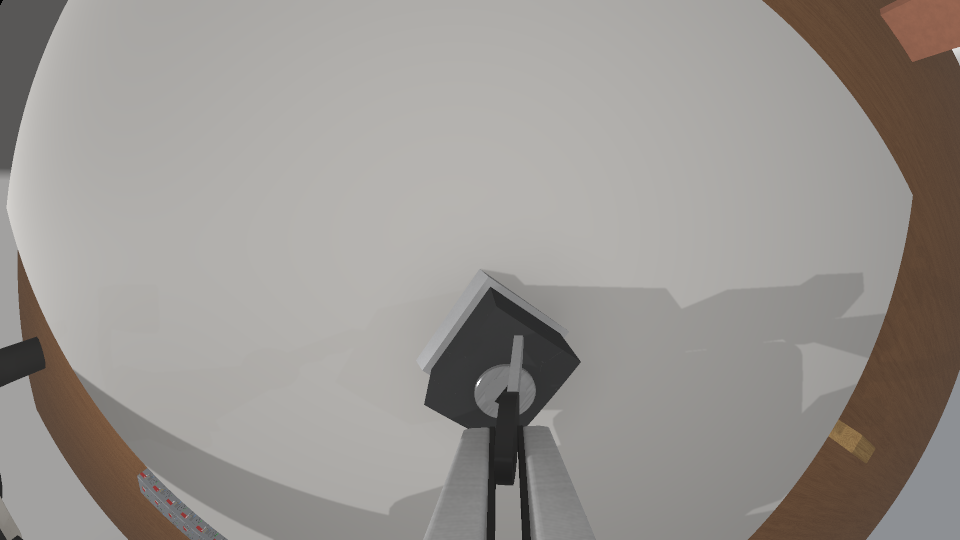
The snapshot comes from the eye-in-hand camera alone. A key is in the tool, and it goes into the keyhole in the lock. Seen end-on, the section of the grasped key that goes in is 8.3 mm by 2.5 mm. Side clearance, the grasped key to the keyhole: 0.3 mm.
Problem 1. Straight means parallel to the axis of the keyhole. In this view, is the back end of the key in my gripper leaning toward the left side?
Yes
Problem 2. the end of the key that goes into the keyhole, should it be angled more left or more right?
left
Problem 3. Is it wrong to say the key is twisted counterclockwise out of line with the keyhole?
No
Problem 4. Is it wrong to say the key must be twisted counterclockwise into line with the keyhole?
Yes
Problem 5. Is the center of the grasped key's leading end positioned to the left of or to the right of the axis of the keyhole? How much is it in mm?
right, 9 mm
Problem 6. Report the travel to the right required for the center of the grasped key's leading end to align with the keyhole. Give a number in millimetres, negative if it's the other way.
-9
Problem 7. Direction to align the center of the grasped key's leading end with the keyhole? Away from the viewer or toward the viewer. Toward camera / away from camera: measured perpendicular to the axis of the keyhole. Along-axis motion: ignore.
away
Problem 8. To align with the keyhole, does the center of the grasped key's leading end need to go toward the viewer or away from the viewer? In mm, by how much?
away, 21 mm
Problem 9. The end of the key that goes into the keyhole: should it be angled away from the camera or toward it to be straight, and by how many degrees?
Away from the camera, 12°
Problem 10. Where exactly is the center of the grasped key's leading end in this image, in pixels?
[519, 340]
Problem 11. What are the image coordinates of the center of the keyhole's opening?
[505, 394]
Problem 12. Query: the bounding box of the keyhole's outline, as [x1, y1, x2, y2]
[494, 382, 516, 405]
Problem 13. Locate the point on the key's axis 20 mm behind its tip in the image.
[514, 387]
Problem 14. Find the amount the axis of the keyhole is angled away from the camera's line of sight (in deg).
31°
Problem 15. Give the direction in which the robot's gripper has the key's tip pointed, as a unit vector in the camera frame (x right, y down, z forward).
[0.15, -0.46, 0.88]
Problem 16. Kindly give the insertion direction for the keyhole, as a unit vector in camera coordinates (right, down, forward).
[-0.05, -0.20, 0.98]
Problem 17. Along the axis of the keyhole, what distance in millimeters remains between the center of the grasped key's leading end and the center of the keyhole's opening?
7 mm
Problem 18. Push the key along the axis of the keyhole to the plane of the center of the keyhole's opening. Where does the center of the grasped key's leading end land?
[516, 332]
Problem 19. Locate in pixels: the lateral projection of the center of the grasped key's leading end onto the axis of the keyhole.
[507, 404]
